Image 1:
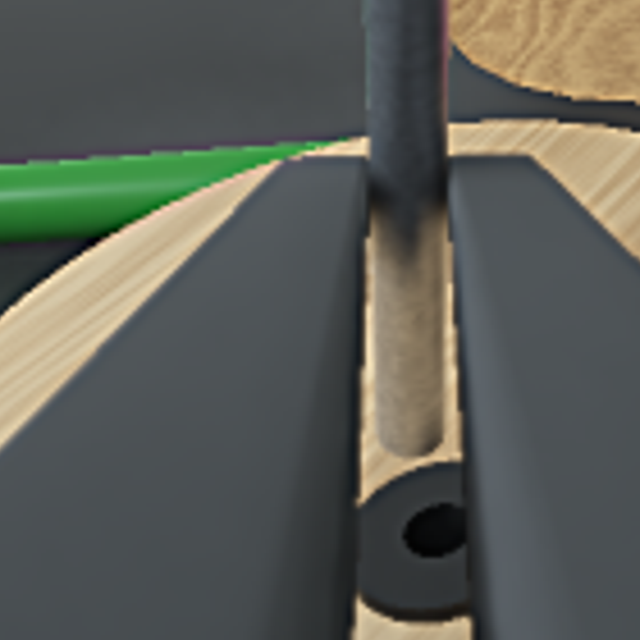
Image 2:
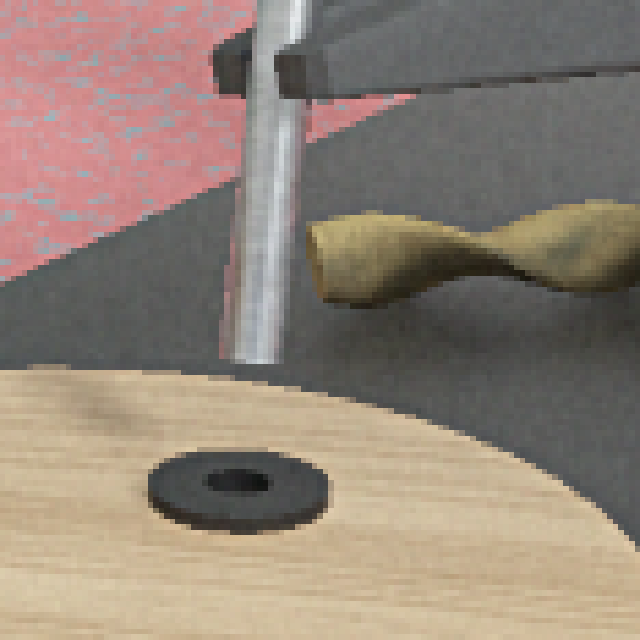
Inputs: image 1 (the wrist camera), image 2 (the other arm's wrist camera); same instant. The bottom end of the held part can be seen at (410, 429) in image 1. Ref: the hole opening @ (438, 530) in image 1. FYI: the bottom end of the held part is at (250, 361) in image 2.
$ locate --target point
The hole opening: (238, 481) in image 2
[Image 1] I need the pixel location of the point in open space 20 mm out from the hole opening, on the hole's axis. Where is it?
(387, 328)
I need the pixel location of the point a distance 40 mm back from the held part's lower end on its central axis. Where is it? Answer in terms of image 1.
(407, 24)
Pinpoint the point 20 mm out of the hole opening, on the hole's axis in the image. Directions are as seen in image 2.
(243, 263)
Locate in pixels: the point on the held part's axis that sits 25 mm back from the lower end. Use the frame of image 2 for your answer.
(281, 70)
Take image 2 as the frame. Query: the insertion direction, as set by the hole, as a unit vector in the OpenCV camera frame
[0.01, 0.95, 0.32]
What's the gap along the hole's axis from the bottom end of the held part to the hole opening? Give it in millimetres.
11.0 mm
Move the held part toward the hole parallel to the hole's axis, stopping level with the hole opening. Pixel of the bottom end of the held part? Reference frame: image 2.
(247, 480)
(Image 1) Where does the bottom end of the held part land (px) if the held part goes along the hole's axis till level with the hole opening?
(438, 538)
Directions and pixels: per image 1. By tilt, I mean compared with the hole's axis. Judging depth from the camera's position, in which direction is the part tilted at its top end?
Toward the camera's position
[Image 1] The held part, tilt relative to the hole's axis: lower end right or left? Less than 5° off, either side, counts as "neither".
Left
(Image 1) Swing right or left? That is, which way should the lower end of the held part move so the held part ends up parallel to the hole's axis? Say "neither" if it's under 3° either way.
Right
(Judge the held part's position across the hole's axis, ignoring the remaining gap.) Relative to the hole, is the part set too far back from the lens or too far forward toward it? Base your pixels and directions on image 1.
Too far forward toward the lens, 0.9 mm.
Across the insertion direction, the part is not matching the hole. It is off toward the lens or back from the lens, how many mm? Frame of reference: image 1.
Toward the lens, 0.9 mm.
